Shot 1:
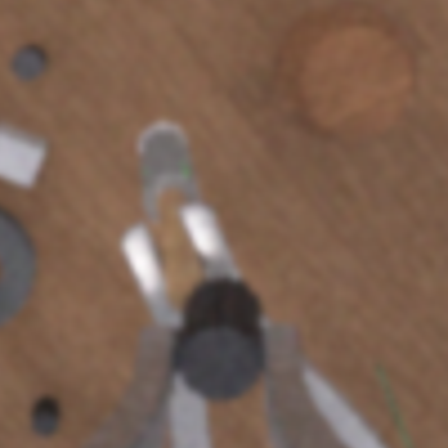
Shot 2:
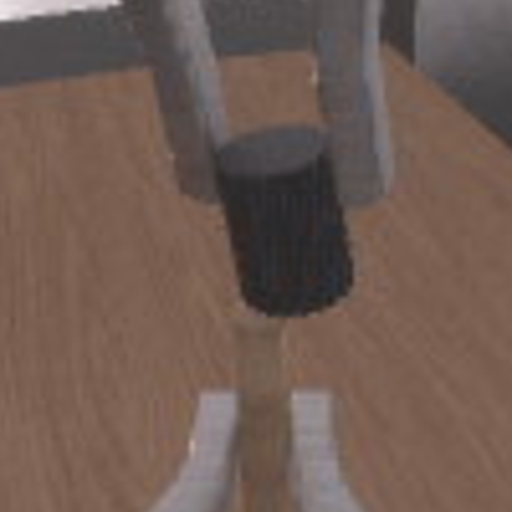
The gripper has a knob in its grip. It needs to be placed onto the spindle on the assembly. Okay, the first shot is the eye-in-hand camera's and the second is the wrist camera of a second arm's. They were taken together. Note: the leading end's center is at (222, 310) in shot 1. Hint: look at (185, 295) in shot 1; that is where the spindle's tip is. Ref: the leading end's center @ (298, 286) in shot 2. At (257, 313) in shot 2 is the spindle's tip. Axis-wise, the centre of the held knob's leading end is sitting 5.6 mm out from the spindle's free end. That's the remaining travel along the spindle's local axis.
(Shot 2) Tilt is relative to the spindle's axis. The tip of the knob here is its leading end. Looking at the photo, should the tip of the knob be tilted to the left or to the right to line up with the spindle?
To the left.

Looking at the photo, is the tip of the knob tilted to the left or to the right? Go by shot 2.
To the right.

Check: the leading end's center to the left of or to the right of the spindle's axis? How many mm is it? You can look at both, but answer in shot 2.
5.3 mm right

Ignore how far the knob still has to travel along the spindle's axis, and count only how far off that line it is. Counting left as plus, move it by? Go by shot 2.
5.3 mm

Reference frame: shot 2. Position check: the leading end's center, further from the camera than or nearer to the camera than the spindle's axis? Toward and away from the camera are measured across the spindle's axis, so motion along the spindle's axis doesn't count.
Nearer

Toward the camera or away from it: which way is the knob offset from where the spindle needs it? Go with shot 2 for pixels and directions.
Toward
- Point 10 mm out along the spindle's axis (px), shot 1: (189, 317)
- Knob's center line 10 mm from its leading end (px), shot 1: (221, 338)
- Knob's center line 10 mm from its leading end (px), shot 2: (285, 216)
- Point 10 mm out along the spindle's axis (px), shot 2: (254, 244)
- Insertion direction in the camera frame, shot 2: [0.02, 0.84, 0.55]
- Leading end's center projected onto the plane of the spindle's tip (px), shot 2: (299, 325)
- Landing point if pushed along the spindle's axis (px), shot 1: (219, 298)

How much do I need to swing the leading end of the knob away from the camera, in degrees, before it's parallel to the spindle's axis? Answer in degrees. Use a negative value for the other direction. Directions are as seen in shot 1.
4

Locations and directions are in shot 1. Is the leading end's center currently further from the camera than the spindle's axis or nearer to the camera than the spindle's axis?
Further
